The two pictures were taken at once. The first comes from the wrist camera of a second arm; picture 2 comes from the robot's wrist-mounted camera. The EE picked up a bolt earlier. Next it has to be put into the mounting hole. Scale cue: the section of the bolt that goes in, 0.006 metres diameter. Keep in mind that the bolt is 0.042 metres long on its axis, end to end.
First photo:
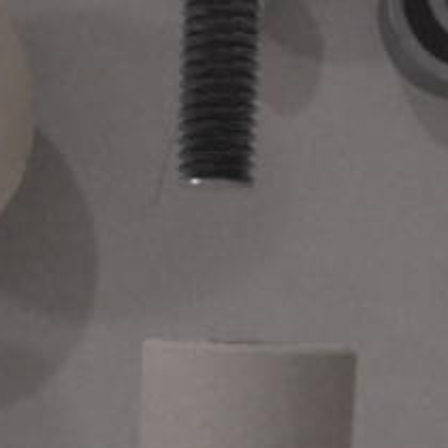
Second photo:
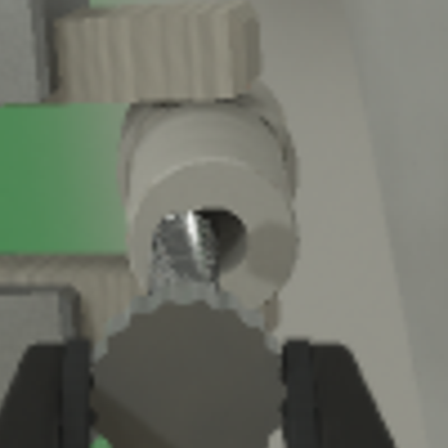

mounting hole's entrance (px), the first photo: [250, 342]
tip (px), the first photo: [215, 188]
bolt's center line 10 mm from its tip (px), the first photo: [221, 41]
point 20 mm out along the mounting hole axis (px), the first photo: [263, 65]
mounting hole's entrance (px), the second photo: [212, 242]
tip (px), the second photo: [183, 243]
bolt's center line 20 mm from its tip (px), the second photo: [185, 307]
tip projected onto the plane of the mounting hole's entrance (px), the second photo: [182, 213]
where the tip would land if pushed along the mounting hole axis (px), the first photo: [209, 342]
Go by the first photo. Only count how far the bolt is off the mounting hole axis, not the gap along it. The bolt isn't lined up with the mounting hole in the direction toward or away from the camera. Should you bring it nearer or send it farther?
Farther
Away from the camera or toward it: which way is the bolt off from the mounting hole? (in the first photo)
toward
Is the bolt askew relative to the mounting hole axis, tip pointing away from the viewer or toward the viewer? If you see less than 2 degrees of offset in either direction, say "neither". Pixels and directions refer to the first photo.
neither
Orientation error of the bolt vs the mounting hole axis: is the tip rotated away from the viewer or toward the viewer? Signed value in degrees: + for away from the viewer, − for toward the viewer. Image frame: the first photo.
0
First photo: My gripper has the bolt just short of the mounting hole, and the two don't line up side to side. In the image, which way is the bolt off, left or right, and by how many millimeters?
Left, 3.1 mm
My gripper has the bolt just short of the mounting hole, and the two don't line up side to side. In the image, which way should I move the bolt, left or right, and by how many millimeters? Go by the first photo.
Right, 3.1 mm
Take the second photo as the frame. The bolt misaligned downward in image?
No
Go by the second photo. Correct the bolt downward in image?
Yes
